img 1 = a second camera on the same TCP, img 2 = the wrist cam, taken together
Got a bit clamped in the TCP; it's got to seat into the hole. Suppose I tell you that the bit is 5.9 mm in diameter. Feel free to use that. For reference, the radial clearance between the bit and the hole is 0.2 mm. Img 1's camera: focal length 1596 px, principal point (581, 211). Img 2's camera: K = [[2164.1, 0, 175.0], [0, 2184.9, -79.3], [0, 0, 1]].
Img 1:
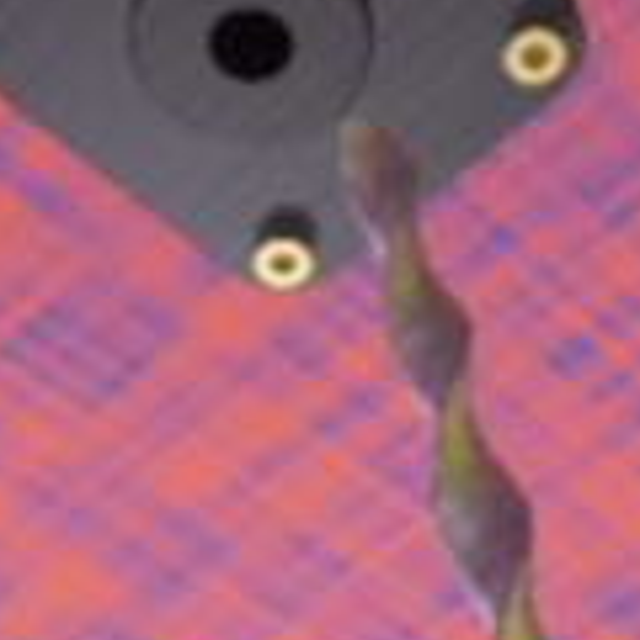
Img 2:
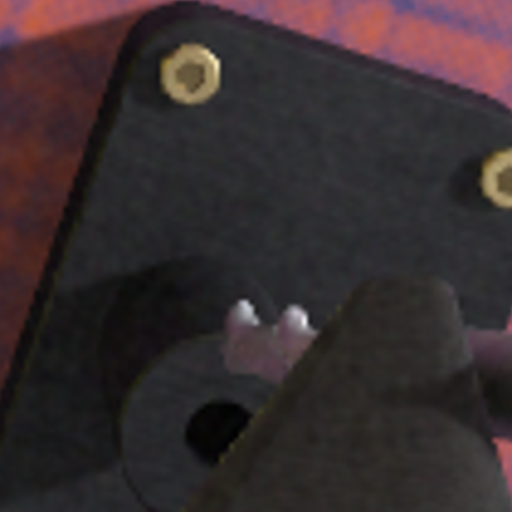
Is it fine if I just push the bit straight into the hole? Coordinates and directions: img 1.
Not yet. Tilt the bit's back end 11.3 degrees left and 13.5 degrees closer to the camera, pivoting on its leading end. Move the bit 9.0 mm left and 4.9 mm closer to the camera. Then push it straight in.
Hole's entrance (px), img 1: (251, 45)
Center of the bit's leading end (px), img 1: (371, 137)
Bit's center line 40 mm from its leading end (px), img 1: (511, 606)
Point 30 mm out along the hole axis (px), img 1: (227, 279)
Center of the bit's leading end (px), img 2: (239, 337)
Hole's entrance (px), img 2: (221, 436)
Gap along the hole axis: 4.5 mm
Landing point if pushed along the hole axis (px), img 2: (232, 319)
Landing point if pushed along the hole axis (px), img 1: (370, 108)
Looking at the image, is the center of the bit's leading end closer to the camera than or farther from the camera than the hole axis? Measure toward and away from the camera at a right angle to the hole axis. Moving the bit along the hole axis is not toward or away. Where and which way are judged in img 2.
Closer
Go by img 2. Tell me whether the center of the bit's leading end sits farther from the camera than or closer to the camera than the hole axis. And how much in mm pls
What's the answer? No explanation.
Closer, 9.3 mm
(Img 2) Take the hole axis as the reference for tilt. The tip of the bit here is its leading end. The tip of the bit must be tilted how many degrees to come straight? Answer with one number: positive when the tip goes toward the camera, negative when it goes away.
+12.6°
